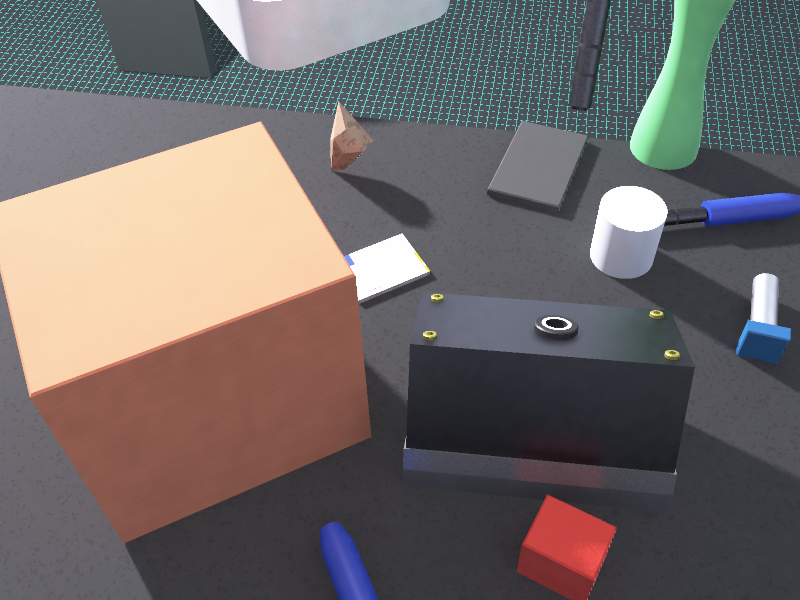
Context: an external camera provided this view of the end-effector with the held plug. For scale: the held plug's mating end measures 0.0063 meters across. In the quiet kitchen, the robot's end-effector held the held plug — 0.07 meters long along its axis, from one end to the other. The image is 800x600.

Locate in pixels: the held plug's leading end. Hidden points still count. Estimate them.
(578, 109)
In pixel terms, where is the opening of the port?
(556, 323)
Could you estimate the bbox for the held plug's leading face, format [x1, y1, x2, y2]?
[570, 107, 587, 110]
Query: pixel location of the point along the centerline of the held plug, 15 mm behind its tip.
(589, 53)
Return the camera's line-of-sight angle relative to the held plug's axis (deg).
84
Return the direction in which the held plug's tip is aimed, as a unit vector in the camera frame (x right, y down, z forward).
[-0.11, 0.93, 0.34]
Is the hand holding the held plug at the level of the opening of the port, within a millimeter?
No
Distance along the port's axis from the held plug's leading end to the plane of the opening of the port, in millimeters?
67 mm
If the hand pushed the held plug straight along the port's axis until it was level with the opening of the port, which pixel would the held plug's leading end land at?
(554, 326)
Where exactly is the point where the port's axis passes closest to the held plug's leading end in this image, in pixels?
(581, 107)
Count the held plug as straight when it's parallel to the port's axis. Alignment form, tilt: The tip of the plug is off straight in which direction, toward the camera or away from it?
The tip is off straight by 4° toward the camera.
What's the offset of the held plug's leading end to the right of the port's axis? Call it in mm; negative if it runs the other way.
-1
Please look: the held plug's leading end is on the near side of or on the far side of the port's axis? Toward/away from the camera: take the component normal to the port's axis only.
Near side
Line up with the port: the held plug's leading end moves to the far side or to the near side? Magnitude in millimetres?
3 mm to the far side
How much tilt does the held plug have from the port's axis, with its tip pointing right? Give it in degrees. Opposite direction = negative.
-4
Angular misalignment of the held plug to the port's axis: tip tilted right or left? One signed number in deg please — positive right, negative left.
-4
